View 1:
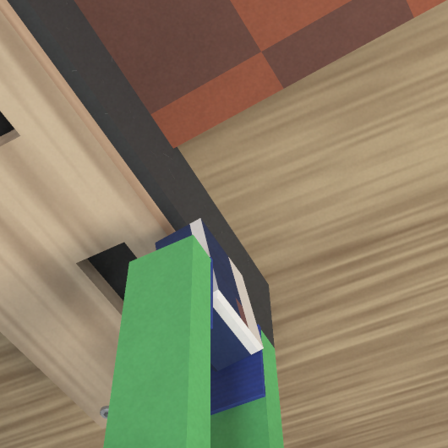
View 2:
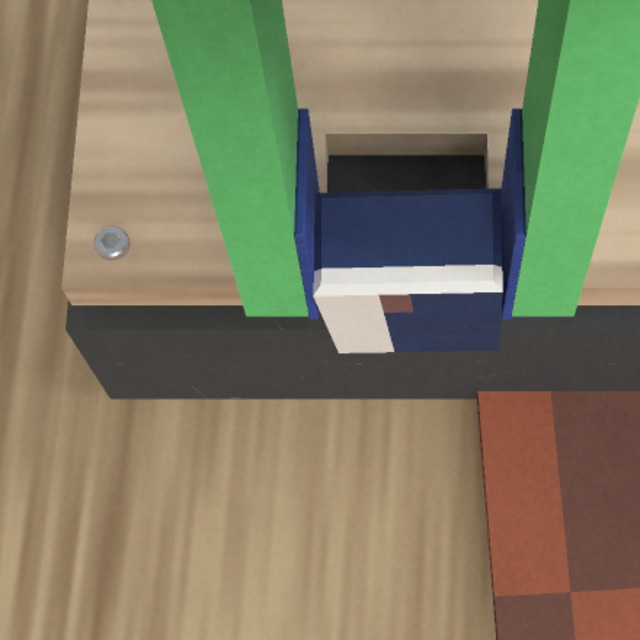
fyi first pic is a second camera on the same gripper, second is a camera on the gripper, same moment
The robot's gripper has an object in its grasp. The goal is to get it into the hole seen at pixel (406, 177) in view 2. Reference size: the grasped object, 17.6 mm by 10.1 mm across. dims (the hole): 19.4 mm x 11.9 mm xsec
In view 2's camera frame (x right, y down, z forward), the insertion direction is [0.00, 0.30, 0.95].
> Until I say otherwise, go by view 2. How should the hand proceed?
Tilt the object's rear end 3° right and 9° away from the camera, pivoting on its leading end. Shift the object 2 mm left and 19 mm away from the camera. Then guide it straight in.
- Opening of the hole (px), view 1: [125, 283]
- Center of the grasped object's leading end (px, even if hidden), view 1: [199, 257]
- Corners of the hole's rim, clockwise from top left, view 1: [75, 263], [124, 241], [173, 303], [126, 321]
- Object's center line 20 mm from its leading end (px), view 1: [215, 327]
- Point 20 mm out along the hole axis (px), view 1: [115, 355]
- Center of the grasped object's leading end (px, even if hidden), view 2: [419, 309]
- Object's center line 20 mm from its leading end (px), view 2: [408, 247]
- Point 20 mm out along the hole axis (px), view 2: [405, 72]
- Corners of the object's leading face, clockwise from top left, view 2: [347, 274], [490, 271], [491, 344], [347, 347]
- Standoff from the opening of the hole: 3 mm
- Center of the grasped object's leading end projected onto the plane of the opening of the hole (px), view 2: [418, 322]
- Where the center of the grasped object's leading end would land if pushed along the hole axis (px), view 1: [199, 246]
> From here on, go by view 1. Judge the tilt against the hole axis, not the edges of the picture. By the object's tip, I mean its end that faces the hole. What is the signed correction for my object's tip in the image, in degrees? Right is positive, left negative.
9°
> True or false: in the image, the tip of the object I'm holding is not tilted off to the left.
False
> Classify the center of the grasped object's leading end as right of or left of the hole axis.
Right
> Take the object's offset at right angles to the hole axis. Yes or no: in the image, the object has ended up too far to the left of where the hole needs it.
No
